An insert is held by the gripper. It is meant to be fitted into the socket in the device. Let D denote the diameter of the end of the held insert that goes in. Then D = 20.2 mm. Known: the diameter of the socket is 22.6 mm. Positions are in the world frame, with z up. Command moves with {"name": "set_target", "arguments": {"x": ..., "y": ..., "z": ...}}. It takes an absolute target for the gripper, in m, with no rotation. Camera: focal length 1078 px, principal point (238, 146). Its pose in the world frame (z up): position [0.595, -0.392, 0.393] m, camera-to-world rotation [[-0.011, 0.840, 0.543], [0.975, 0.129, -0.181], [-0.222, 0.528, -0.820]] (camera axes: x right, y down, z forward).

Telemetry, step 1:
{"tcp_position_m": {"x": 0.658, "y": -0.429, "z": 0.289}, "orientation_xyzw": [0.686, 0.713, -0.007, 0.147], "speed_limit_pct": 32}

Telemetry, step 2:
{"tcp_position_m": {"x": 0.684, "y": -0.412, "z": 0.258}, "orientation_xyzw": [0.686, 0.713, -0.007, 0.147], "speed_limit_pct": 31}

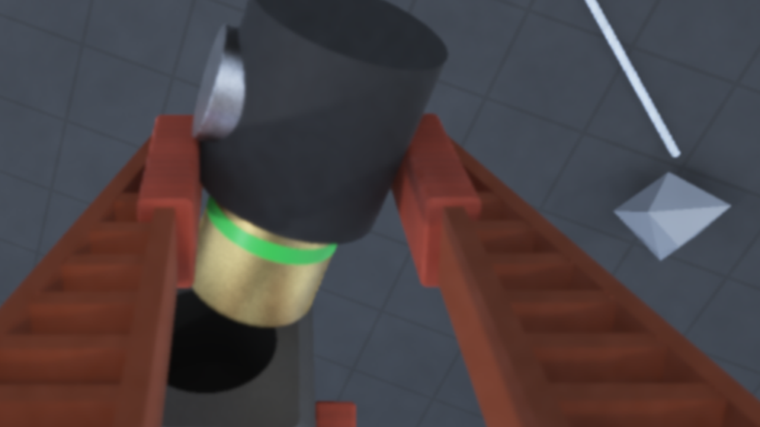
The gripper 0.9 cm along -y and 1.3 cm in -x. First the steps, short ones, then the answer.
Now at {"x": 0.684, "y": -0.412, "z": 0.258}
Move by {"x": -0.013, "y": -0.009, "z": 0.000}
x: 0.684 - 0.013 = 0.671
y: -0.412 - 0.009 = -0.421
z: 0.258 + 0.000 = 0.258
Final answer: {"name": "set_target", "arguments": {"x": 0.671, "y": -0.421, "z": 0.258}}
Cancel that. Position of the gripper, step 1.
{"x": 0.658, "y": -0.429, "z": 0.289}
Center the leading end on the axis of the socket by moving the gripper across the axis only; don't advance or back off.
{"name": "set_target", "arguments": {"x": 0.684, "y": -0.418, "z": 0.259}}
